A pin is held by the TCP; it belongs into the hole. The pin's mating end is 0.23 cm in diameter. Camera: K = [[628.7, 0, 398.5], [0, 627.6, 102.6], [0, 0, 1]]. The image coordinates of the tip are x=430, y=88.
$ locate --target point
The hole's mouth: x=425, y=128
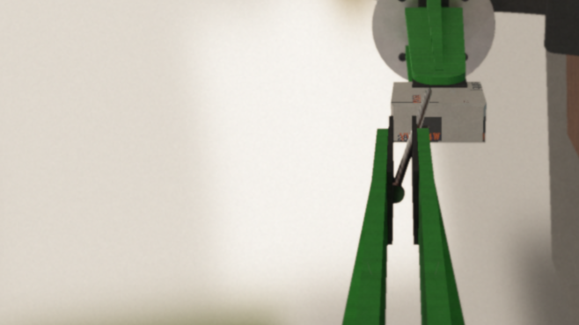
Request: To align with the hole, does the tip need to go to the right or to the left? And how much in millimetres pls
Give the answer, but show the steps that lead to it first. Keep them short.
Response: Tip at x=430, y=88, hole at x=425, y=128
Gap along the axis ≈ 7.2 mm
Pushed straight in, it lands at x=429, y=81
Its miss has a component of 5.7 px to the right
Scale that way ≈ 2.97 px/mm
Offset = 5.7 / 2.97 = 1.9 mm
=> 1.9 mm left
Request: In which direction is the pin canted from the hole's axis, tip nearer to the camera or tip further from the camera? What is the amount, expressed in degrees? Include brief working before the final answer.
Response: Tip at x=430, y=88
50 mm back along its center line: x=404, y=161
If it were straight, that would be at x=432, y=150
The difference has a component of 11.6 px further from the camera
At about 3.68 px/mm, that's 11.6 / 3.68 = 3.2 mm
Its tail end leans asin(3.2 / 50) = 4° that way, so its tip points nearer to the camera
=> 4° nearer
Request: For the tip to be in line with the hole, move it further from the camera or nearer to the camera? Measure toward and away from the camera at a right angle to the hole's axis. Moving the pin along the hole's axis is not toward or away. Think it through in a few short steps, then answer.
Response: Tip at x=430, y=88, hole at x=425, y=128
Gap along the axis ≈ 7.2 mm
Pushed straight in, it lands at x=429, y=81
Its miss has a component of 46.8 px nearer to the camera
Scale that way ≈ 2.79 px/mm
Offset = 46.8 / 2.79 = 16.8 mm
=> further
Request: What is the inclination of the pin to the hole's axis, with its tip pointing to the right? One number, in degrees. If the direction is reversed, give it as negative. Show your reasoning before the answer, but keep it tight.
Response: Tip at x=430, y=88
50 mm back along its center line: x=404, y=161
If it were straight, that would be at x=432, y=150
The difference has a component of 28.4 px to the left
At about 4.03 px/mm, that's 28.4 / 4.03 = 7.0 mm
Its tail end leans asin(7.0 / 50) = 8° that way, so its tip points to the right
=> 8
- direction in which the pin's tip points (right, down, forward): [0.17, -0.39, 0.90]
